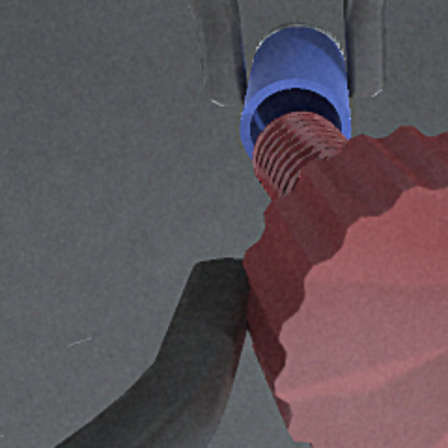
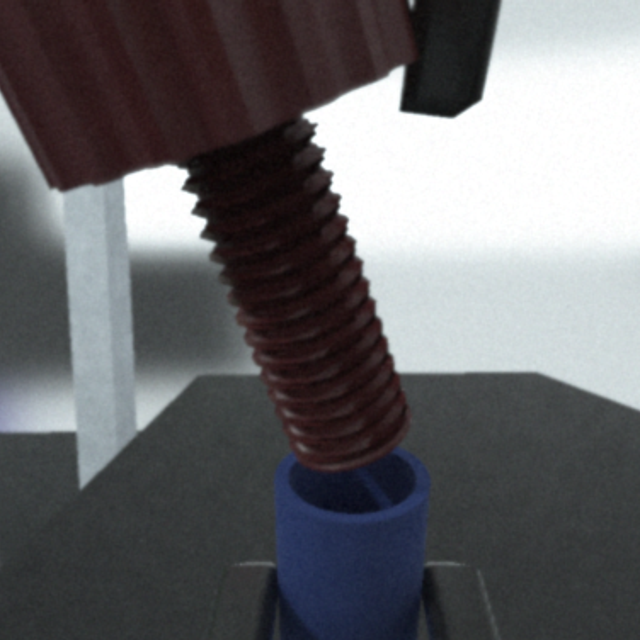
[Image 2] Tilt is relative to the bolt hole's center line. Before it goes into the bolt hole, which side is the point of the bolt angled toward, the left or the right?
It's angled toward the right.

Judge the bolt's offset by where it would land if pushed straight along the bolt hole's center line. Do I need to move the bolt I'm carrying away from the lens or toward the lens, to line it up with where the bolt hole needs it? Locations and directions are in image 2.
I need to move it toward the lens.

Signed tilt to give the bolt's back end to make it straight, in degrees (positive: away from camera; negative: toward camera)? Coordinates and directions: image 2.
+3.9°
